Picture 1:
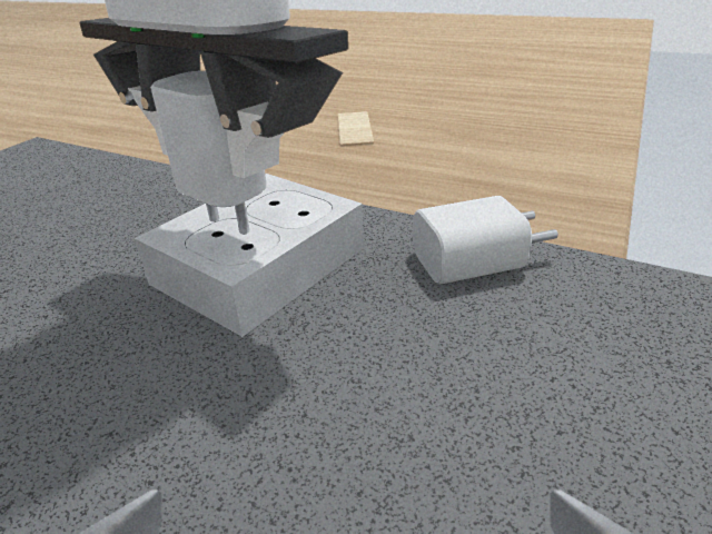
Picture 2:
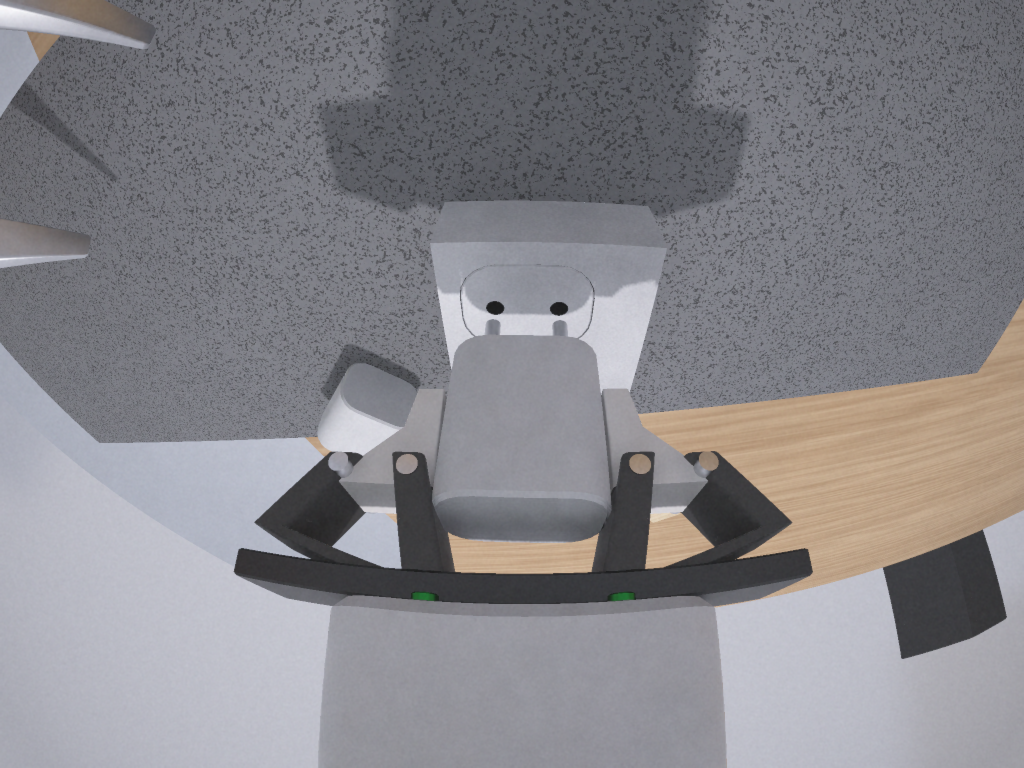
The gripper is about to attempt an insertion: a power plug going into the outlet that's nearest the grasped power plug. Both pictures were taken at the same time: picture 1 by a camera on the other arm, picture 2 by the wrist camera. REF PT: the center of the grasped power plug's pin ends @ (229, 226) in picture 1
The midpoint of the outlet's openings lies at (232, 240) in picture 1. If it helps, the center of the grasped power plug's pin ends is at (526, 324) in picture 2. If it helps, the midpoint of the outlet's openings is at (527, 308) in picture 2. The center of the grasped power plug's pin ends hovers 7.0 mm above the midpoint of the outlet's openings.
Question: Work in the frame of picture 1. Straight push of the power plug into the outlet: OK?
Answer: Yes. It's lined up and straight, so guide it straight in.
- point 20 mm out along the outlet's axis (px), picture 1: (223, 198)
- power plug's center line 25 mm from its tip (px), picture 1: (218, 171)
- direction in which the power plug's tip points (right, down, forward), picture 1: [0.04, 0.83, 0.56]
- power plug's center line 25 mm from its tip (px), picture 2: (524, 392)
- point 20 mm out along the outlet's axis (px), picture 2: (526, 357)
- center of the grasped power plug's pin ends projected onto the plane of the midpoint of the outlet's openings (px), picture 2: (526, 308)
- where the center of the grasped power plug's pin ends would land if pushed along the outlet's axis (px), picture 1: (232, 240)
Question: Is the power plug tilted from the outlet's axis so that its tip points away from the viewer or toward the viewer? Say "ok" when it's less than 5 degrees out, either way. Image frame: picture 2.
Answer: ok
